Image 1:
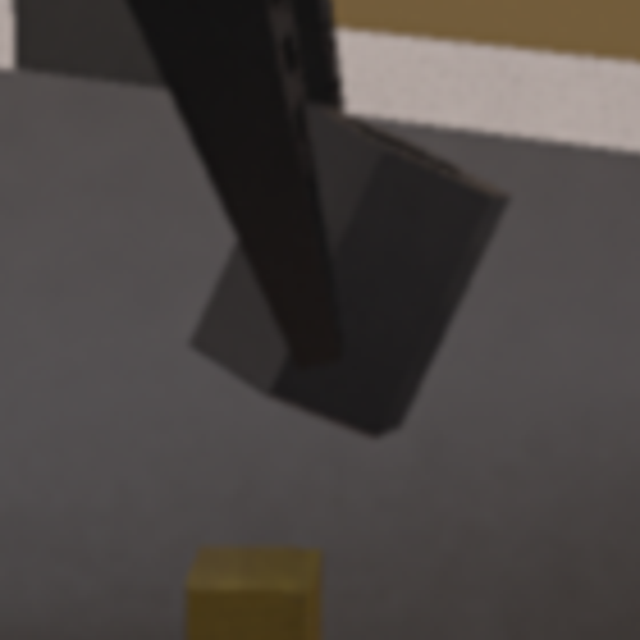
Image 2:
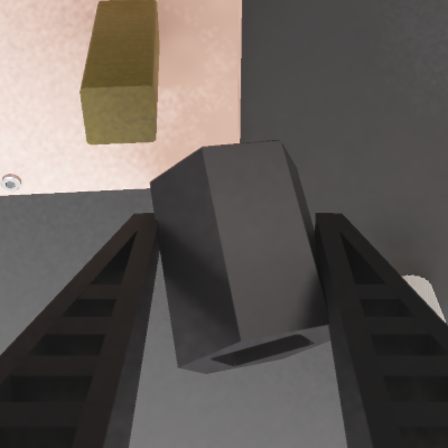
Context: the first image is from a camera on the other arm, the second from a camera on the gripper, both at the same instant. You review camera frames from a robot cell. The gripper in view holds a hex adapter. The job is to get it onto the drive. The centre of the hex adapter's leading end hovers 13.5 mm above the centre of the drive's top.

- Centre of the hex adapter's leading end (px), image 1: [295, 388]
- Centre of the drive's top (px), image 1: [254, 567]
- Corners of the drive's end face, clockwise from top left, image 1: [200, 545], [322, 547], [310, 591], [182, 588]
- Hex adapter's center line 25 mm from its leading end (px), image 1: [396, 174]
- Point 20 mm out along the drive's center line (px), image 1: [251, 377]
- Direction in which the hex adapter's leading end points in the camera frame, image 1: [-0.43, 0.89, 0.15]
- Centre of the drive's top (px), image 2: [119, 116]
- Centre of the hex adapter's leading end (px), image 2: [225, 172]
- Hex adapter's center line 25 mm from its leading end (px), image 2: [259, 329]
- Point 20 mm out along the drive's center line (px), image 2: [109, 195]
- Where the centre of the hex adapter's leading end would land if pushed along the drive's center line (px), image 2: [220, 122]
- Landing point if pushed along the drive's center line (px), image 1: [297, 509]
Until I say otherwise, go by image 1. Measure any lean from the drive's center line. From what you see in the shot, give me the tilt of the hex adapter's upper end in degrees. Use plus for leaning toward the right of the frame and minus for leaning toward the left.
25°
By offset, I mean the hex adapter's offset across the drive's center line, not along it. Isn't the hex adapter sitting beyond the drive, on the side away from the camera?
Yes
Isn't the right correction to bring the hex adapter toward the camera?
Yes
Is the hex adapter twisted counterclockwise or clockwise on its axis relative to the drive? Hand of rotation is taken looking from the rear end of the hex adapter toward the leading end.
Counterclockwise
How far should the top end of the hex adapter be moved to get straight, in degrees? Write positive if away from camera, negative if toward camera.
-6°
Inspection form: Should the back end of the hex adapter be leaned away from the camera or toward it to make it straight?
The back end should be leaned 6° toward the camera.
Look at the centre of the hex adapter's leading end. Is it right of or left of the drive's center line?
Right
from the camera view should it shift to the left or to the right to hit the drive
to the left
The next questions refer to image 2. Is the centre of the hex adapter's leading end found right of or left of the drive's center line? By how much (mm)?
Right, 18.3 mm
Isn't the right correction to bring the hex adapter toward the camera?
Yes
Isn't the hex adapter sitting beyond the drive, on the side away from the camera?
Yes
